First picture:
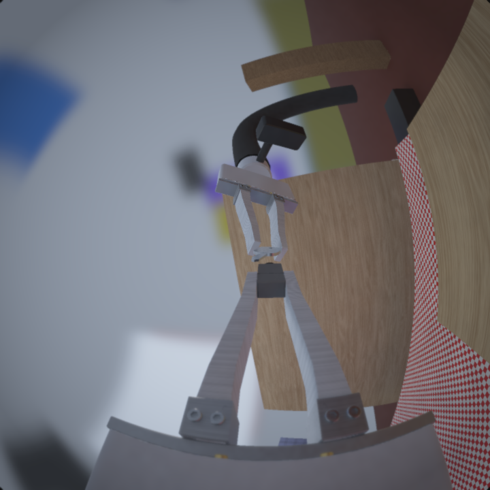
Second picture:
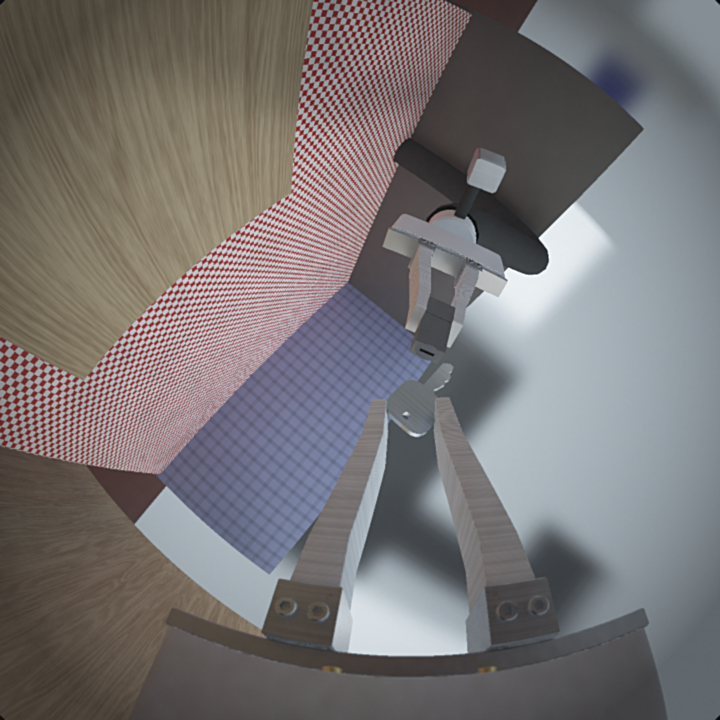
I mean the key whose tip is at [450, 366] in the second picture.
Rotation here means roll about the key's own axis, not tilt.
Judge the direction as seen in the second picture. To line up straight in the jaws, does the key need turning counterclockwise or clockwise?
Counterclockwise

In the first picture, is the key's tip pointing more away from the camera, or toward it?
Toward

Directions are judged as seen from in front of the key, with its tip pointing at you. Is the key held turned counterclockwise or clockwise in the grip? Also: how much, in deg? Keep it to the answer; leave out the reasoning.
21 deg counterclockwise
